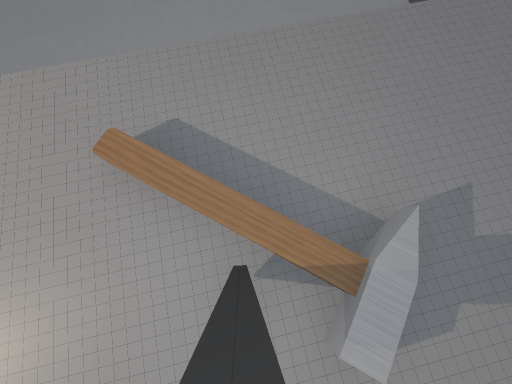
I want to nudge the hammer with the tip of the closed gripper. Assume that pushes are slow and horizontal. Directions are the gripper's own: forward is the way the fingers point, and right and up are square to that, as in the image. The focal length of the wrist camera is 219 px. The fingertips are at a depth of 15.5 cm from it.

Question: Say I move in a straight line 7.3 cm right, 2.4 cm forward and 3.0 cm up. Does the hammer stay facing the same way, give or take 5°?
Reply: No.

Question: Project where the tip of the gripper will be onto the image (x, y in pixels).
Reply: (336, 216)

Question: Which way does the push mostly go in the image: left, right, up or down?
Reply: right

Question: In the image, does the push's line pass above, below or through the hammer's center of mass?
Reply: Above it
